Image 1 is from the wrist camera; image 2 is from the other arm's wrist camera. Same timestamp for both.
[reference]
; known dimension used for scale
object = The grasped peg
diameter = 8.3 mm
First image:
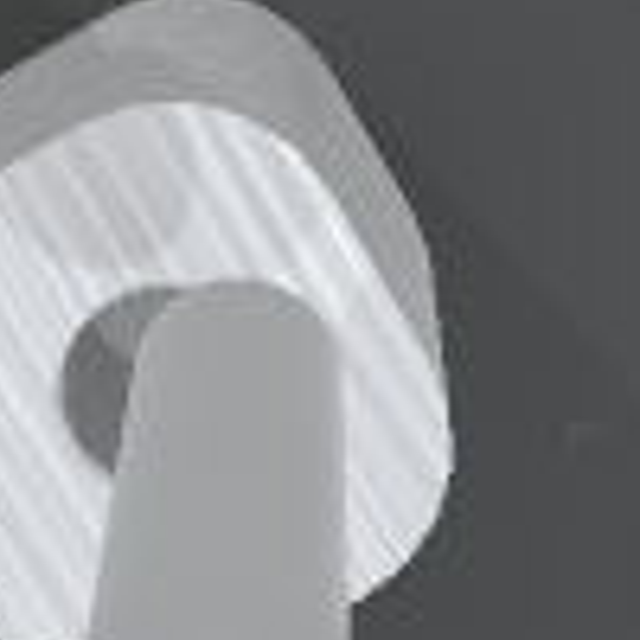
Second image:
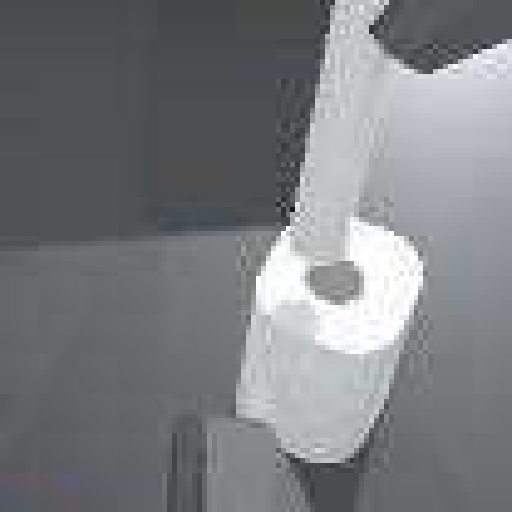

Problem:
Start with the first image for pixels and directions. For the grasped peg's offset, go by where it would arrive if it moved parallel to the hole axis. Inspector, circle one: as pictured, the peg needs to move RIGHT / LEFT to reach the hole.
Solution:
Left
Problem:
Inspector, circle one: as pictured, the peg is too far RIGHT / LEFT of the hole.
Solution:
Right
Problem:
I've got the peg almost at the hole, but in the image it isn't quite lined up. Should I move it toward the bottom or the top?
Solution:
bottom
